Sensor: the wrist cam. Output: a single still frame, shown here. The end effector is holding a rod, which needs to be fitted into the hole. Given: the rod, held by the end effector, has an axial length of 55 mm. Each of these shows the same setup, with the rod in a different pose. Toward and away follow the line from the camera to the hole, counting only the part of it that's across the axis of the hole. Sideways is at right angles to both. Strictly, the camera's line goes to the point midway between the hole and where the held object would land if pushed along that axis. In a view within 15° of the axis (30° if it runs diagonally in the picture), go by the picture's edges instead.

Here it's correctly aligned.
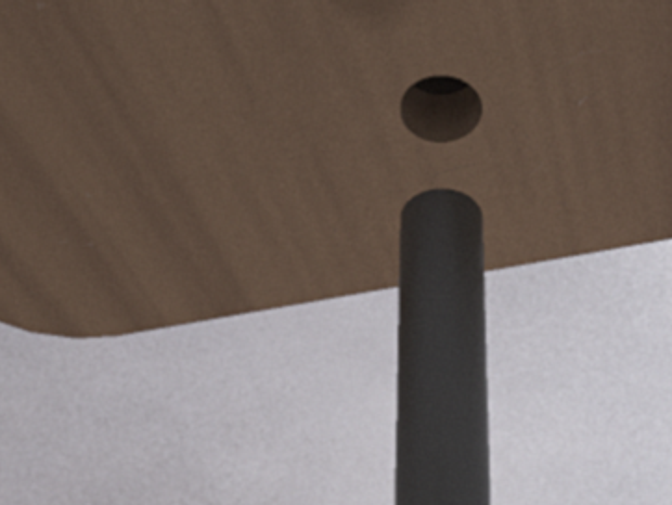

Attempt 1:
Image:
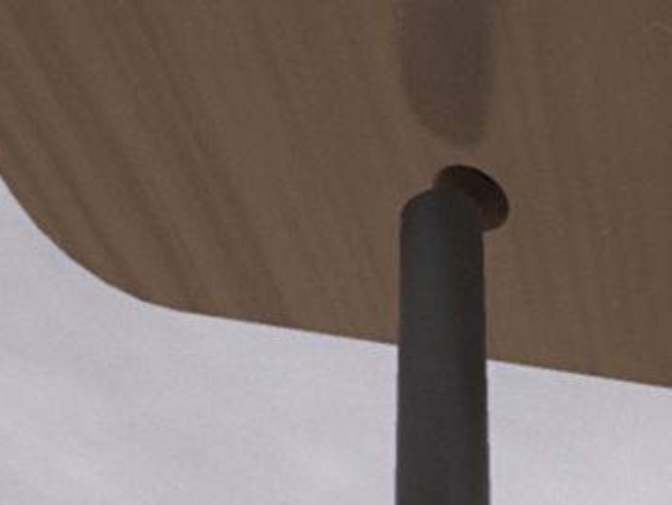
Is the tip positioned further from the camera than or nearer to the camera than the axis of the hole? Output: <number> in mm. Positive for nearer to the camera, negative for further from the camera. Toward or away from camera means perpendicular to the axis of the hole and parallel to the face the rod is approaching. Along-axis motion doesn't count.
+4
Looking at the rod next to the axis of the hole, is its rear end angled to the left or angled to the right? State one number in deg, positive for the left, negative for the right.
-21
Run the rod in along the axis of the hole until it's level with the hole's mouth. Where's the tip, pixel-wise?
(470, 169)
